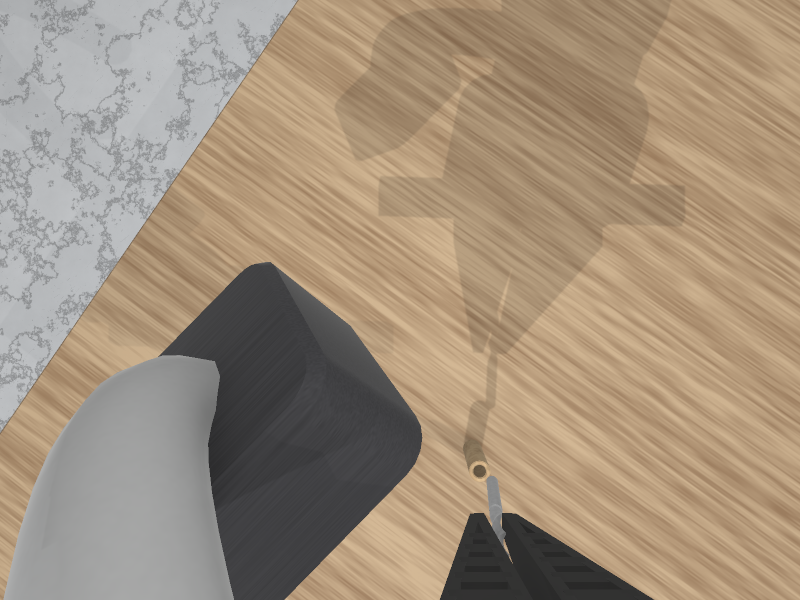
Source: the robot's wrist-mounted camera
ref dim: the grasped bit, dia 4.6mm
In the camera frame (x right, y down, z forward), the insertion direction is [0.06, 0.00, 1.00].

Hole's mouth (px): [479, 471]
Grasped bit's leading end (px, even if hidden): [492, 480]
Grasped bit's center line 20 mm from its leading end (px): [495, 504]
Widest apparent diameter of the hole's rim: 13 px
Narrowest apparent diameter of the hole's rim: 12 px
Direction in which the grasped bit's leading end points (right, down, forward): [0.17, 0.01, 0.99]
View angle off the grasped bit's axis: 23°
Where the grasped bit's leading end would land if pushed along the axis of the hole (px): [490, 475]
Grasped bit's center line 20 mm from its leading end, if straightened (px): [501, 505]
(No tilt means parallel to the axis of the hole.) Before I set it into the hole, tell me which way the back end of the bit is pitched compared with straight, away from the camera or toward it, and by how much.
Toward the camera by 3°
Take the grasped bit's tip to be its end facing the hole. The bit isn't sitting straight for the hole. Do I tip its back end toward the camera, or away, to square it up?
Away
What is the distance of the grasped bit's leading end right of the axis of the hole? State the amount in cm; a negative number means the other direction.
0.35
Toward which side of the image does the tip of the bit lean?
Right
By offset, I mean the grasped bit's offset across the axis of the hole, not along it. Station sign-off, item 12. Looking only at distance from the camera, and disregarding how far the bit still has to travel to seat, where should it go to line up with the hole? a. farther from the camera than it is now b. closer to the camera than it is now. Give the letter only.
b
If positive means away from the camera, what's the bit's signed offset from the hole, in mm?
+2.9 mm
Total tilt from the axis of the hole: 6°
